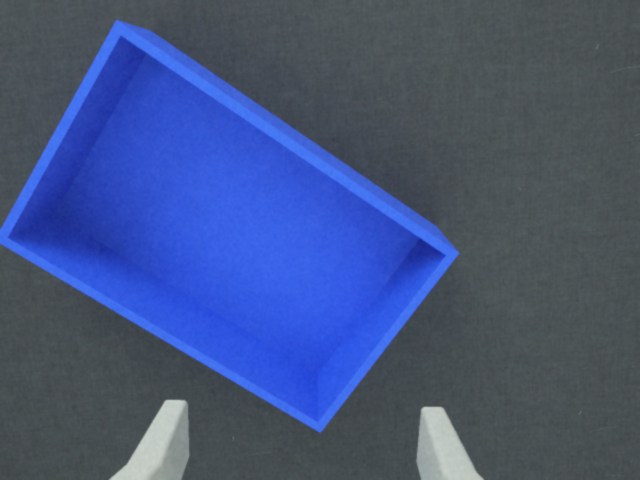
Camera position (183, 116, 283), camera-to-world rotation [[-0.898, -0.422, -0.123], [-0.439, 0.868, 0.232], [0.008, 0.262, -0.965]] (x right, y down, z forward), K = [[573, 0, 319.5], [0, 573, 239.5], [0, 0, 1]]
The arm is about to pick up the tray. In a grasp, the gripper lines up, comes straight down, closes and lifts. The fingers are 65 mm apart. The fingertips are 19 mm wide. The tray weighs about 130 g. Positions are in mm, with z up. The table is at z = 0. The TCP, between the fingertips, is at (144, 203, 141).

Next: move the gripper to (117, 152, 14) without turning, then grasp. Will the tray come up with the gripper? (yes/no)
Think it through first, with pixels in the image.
Open fingertips: (337, 212) and (472, 216)
Their height above the table: 14 mm
Way in: clear.
The fingers overlap it by 34 mm from their tips.
Width at the pads: 34 mm
Once gripped, the pads press on it head-on.
Weight: about 130 g
Center of mass: (238, 228), 81 mm horizontally from the middle of where it's gripped
The pads can hold that.
Answer: yes
